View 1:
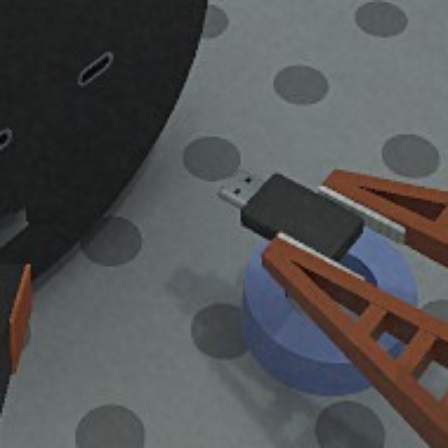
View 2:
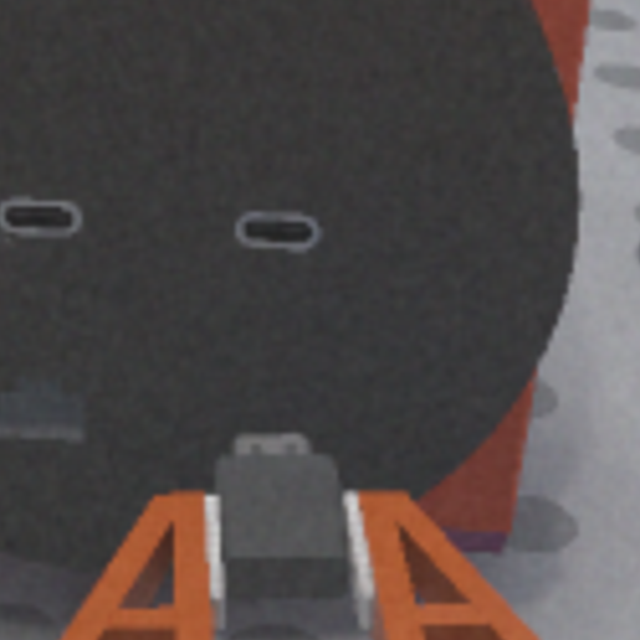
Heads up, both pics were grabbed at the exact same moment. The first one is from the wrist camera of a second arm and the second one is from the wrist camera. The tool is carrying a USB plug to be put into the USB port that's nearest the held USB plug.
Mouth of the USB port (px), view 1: (95, 68)
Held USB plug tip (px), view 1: (229, 182)
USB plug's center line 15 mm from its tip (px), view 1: (291, 215)
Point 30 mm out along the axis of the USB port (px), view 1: (202, 141)
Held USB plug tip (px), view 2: (271, 444)
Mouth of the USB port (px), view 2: (277, 230)
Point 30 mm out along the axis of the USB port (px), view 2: (275, 353)
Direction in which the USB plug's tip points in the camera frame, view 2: [-0.01, -0.53, 0.85]
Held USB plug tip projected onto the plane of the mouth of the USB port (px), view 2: (274, 280)
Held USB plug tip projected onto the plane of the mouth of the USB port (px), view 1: (96, 91)
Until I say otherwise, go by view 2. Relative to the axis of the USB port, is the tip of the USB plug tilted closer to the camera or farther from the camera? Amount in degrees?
5° farther
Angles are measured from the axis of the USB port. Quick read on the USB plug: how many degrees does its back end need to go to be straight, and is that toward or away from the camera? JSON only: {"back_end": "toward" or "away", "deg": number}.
{"back_end": "away", "deg": 5}
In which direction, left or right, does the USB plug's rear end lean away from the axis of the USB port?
Right
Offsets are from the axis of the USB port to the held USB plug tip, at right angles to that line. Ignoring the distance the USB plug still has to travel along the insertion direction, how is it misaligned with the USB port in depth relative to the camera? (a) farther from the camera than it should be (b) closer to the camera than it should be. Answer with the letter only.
a
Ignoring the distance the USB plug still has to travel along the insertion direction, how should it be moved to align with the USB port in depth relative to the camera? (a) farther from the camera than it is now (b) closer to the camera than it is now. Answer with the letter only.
b
